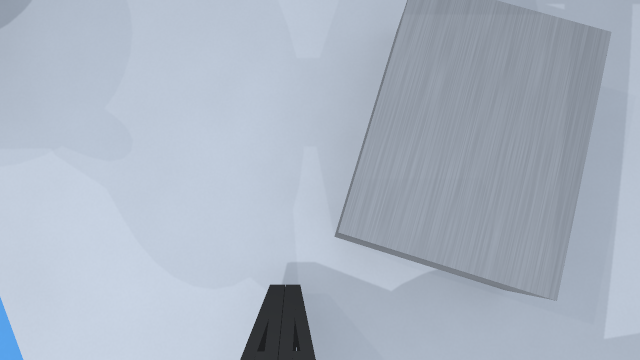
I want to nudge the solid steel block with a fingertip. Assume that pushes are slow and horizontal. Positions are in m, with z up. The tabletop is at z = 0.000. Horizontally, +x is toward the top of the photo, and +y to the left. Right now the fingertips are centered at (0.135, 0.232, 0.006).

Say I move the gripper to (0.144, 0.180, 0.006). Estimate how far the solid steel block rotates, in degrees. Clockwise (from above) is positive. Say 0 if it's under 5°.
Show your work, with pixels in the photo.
The push goes from (286, 297) to (463, 264).
In the photo, it goes mostly right.
The center of mass is at (462, 142). Projected to the push's height, it's at (453, 148).
The push's line passes below the center of mass.
Pushing right, below the center of mass, turns it counterclockwise.
Answer: -14
